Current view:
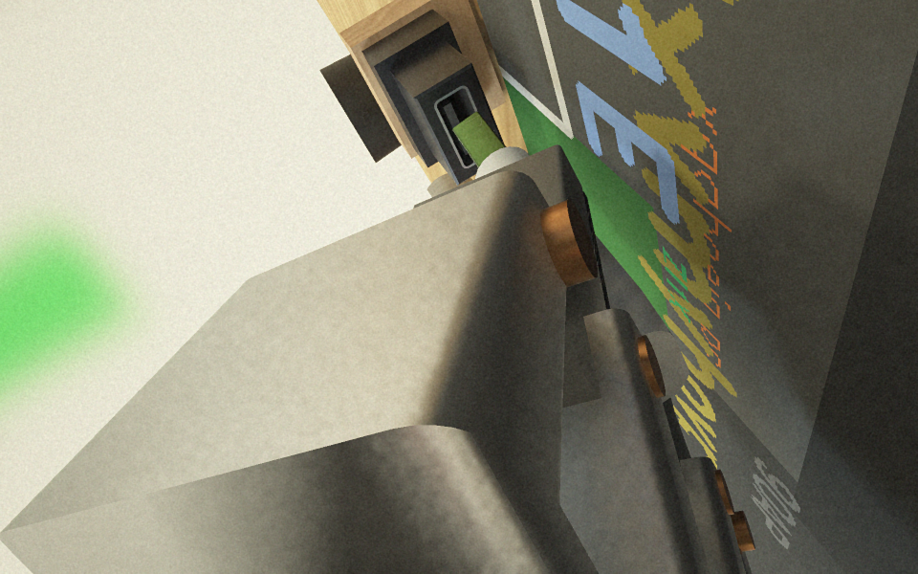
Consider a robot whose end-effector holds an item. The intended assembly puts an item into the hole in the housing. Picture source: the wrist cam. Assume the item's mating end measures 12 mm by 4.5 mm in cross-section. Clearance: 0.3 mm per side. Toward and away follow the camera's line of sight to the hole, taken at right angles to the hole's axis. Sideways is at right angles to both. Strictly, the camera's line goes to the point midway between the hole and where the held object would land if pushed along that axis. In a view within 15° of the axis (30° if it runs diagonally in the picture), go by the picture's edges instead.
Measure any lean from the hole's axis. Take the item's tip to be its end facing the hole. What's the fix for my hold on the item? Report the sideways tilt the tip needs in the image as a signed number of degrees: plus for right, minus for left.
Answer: -4°
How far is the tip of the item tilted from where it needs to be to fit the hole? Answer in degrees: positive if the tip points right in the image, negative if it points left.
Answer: +4°
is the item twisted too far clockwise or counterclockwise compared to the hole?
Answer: counterclockwise
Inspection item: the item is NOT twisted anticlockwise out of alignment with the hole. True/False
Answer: False
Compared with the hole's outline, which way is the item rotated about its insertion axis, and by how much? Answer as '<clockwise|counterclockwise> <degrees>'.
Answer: counterclockwise 8
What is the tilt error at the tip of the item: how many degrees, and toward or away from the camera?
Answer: 3° toward the camera
